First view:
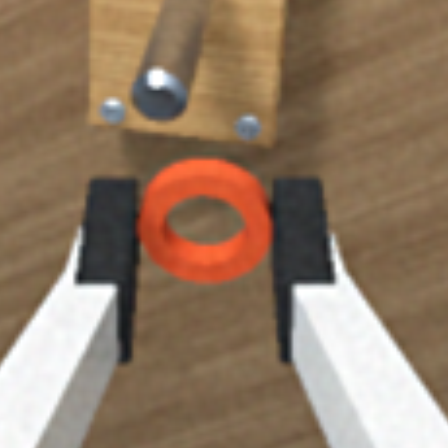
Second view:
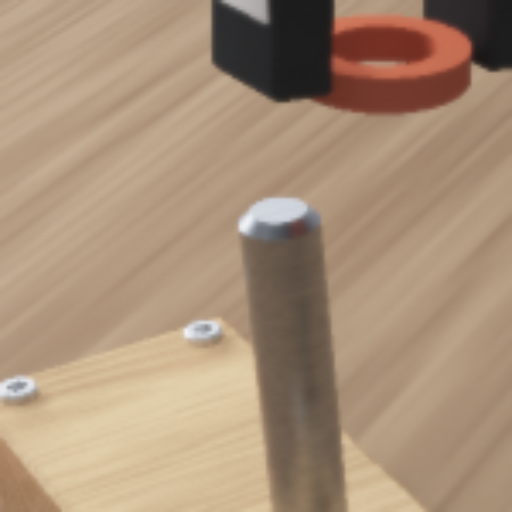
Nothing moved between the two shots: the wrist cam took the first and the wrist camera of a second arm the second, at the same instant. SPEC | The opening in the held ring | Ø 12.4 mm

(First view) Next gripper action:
Swing the held ring's rear end 4° to the left, pivoting on its leading end. Move the held ring 12 mm to the left and 6 mm nearer to the camera. Then push it straight on.
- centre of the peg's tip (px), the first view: (157, 102)
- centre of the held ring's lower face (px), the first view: (206, 212)
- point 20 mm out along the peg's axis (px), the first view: (133, 177)
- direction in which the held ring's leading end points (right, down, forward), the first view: [0.06, -0.42, 0.90]
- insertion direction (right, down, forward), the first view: [0.13, -0.42, 0.90]
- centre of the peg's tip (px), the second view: (278, 210)
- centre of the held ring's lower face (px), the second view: (382, 81)
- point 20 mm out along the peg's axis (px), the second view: (261, 45)
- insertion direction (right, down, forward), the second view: [0.00, 0.84, 0.54]
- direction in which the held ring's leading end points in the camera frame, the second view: [-0.05, 0.86, 0.50]
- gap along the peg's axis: 16 mm
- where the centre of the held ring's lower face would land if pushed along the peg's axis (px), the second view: (391, 211)
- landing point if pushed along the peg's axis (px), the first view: (219, 150)
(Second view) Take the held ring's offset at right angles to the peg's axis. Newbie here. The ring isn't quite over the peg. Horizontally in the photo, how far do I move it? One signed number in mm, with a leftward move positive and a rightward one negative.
+13 mm
